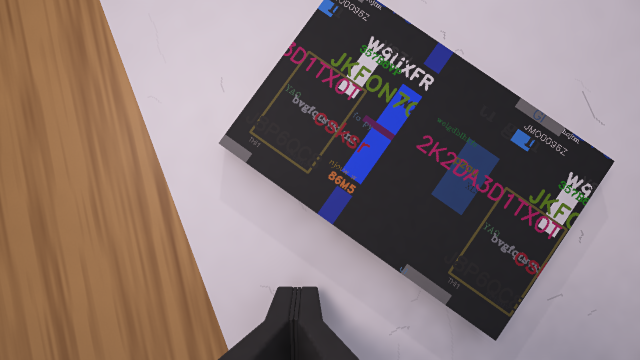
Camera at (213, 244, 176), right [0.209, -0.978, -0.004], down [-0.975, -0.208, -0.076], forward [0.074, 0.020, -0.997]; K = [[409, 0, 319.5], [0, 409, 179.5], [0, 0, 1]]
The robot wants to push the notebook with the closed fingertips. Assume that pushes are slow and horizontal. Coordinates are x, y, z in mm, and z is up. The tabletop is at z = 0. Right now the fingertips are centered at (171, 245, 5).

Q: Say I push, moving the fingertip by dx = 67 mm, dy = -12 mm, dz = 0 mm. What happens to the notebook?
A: It slides, and turns clockwise by about 20° (seen from above).

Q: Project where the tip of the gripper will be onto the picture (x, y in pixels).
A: (358, 157)

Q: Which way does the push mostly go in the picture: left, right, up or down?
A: up

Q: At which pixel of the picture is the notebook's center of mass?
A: (412, 154)
